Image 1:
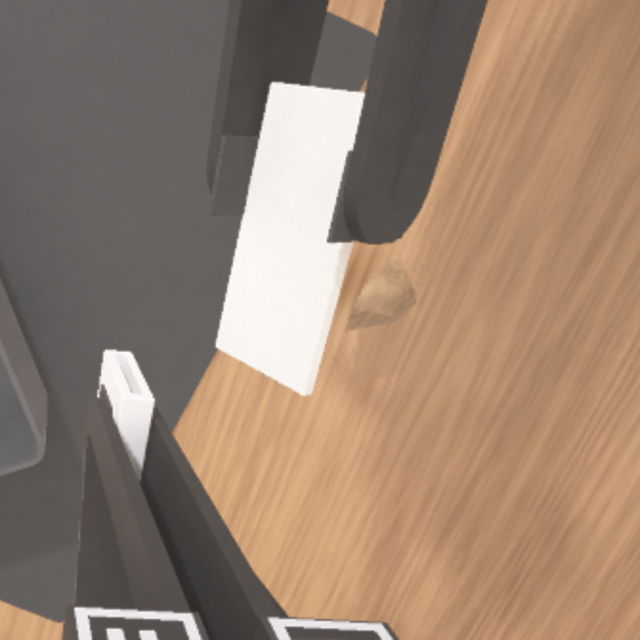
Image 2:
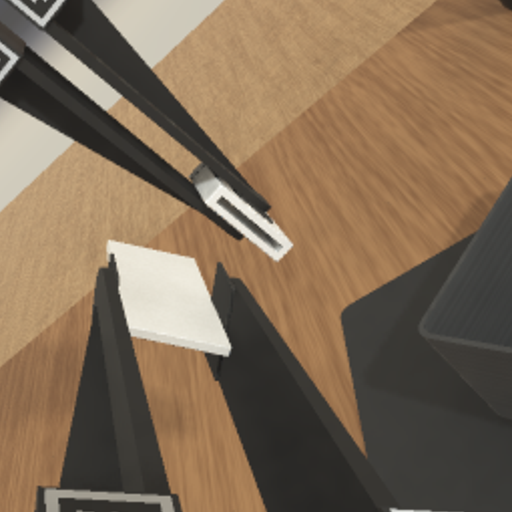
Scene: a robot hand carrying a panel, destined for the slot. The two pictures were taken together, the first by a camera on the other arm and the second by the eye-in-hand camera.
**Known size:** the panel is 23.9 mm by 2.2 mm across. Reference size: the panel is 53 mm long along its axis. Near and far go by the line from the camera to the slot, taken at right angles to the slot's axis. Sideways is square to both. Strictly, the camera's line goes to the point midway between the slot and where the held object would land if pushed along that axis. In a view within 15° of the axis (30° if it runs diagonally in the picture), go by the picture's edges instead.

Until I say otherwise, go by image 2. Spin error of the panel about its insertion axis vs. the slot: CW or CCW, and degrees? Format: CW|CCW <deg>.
CCW 27

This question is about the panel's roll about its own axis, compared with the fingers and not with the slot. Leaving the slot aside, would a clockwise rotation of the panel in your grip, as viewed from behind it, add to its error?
Yes

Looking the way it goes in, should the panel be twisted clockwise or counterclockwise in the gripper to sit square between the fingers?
It should be twisted counterclockwise in the gripper.

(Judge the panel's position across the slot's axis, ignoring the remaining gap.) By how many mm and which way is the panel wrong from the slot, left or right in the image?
27.8 mm left

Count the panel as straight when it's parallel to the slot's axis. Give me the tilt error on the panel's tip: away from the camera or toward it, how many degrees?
Away from the camera, 2°

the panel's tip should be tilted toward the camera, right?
yes
